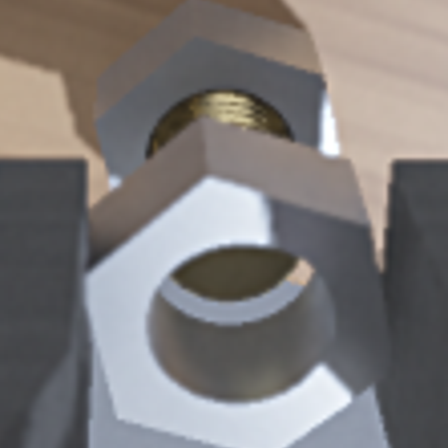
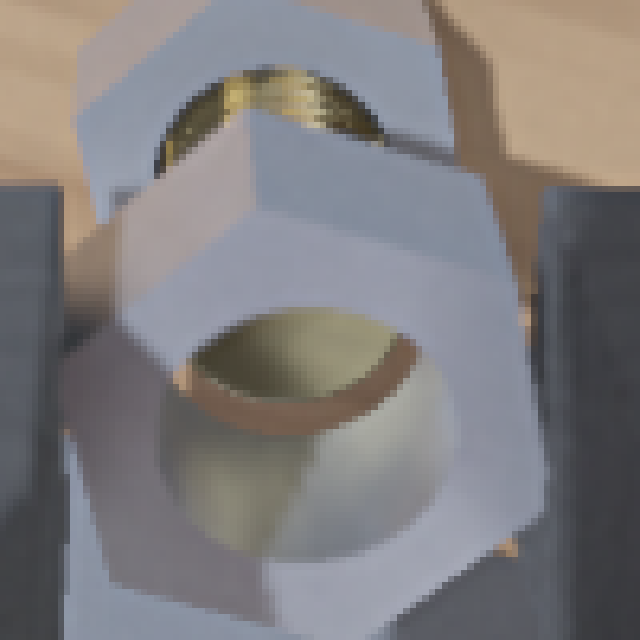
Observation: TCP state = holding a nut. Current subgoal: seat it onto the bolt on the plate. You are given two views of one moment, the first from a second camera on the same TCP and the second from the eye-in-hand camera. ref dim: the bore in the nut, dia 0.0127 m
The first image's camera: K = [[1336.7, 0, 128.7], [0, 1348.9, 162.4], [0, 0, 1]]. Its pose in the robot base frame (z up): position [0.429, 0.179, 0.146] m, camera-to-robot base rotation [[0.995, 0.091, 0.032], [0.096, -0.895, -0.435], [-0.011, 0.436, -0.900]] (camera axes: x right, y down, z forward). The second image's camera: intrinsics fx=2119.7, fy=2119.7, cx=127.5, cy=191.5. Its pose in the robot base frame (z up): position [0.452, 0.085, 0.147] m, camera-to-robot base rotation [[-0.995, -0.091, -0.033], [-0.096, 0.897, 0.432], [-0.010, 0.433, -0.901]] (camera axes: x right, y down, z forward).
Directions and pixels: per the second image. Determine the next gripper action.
It's lined up and straight, so slide it straight on.
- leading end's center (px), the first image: [231, 250]
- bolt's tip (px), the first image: [230, 238]
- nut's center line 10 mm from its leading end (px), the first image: [240, 324]
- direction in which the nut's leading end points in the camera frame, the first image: [0.01, -0.43, 0.90]
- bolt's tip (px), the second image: [288, 302]
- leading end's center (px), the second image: [291, 319]
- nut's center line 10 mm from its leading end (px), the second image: [305, 436]
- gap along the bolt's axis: 1.7 mm
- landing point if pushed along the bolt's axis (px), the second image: [289, 302]
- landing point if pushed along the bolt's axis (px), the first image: [229, 238]
